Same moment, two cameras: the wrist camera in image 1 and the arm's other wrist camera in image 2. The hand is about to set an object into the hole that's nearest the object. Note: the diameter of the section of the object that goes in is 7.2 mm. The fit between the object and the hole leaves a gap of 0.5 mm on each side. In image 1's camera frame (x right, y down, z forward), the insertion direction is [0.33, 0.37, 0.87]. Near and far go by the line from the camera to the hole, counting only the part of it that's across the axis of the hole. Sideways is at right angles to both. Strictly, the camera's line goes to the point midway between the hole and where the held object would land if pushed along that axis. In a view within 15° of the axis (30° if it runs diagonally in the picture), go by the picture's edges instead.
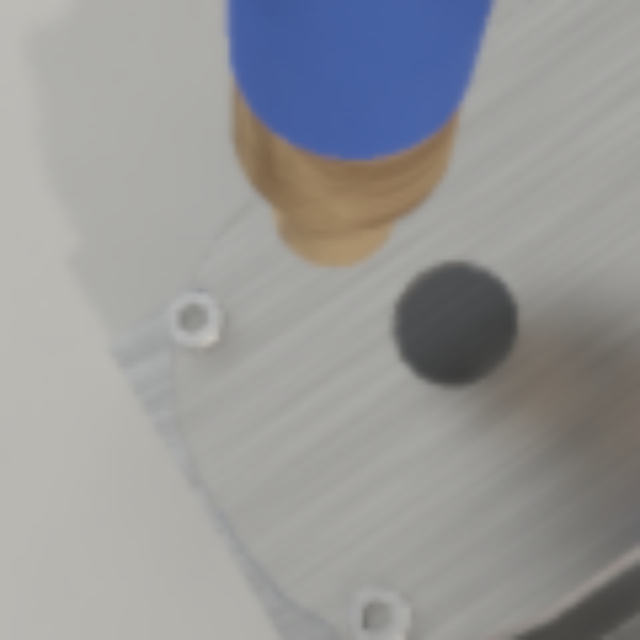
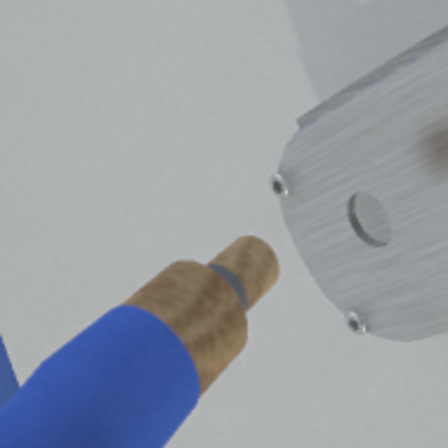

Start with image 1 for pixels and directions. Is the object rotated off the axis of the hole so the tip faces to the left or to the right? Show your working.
Tip at [333, 212]
20 mm back along its center line: [348, 72]
If it were straight, that would be at [232, 108]
The difference has a component of 112.2 px to the right
At about 18.25 px/mm, that's 112.2 / 18.25 = 6.1 mm
Its rear end leans asin(6.1 / 20) = 18° that way, so its tip points to the left
Answer: Left
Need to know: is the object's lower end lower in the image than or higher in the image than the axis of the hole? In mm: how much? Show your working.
Tip at [333, 212], hole at [454, 323]
Gap along the axis ≈ 18.5 mm
Pushed straight in, it lands at [411, 292]
Its miss has a component of 34.3 px toward the top of the picture
Scale that way ≈ 15.27 px/mm
Offset = 34.3 / 15.27 = 2.2 mm
Answer: 2.2 mm higher
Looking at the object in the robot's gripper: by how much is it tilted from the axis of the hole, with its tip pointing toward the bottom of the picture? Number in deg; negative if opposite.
5
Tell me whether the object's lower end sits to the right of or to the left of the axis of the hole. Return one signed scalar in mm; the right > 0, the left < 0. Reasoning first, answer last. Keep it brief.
Tip at [333, 212], hole at [454, 323]
Gap along the axis ≈ 18.5 mm
Pushed straight in, it lands at [411, 292]
Its miss has a component of 42.1 px to the left
Scale that way ≈ 15.35 px/mm
Offset = 42.1 / 15.35 = 2.7 mm
Answer: -2.7
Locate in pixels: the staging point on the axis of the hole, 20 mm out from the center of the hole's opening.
[373, 238]
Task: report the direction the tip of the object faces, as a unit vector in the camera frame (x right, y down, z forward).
[0.03, 0.46, 0.89]
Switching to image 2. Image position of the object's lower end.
[255, 261]
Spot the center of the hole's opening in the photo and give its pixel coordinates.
[369, 220]
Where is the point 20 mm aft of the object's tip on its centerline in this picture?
[165, 345]
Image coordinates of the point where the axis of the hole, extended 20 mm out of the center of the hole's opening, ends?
[265, 289]
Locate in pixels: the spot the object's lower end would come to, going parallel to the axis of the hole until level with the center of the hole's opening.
[352, 200]
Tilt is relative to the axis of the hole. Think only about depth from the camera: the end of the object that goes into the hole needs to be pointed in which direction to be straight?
Toward the camera
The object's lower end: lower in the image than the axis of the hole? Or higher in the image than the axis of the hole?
Higher
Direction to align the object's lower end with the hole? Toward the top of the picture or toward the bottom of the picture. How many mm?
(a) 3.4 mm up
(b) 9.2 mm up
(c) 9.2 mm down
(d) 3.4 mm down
d
